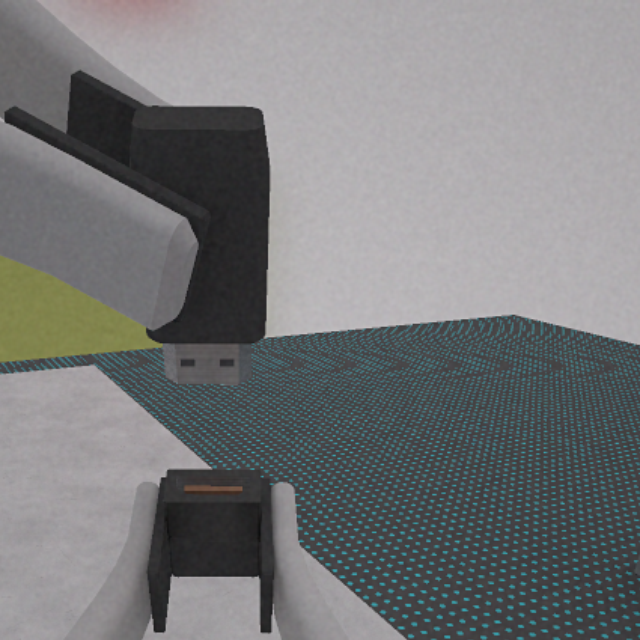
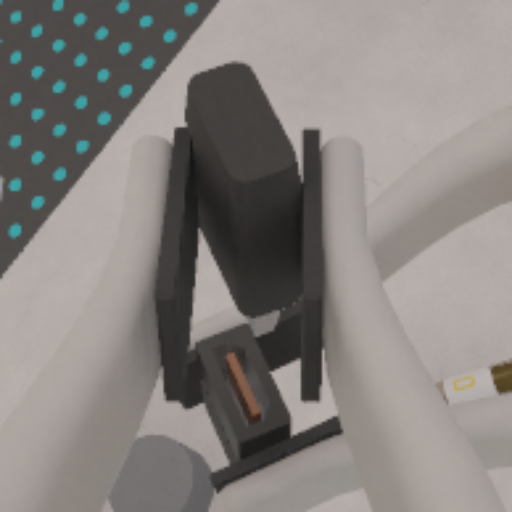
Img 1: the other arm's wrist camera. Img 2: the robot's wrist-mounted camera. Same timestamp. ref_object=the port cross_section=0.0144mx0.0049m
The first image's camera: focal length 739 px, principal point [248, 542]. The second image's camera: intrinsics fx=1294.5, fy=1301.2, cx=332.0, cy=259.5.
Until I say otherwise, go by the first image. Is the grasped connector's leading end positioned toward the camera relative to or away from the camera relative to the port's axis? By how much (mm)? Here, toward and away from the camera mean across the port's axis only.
Toward, 2.3 mm
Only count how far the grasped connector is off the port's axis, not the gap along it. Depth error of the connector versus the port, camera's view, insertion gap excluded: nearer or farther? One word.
nearer
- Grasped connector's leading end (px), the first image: [208, 376]
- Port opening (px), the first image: [213, 485]
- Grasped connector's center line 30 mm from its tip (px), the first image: [201, 190]
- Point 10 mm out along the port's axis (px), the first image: [211, 446]
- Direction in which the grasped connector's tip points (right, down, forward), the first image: [-0.01, 0.66, 0.75]
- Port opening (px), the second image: [243, 381]
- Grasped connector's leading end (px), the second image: [251, 290]
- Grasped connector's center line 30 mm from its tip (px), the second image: [243, 165]
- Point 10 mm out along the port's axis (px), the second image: [240, 352]
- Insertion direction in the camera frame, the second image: [-0.02, 0.51, 0.86]
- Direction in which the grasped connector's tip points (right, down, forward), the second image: [-0.02, 0.51, 0.86]
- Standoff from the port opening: 27.0 mm
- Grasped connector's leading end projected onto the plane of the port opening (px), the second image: [256, 375]
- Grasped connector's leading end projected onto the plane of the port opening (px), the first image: [213, 493]
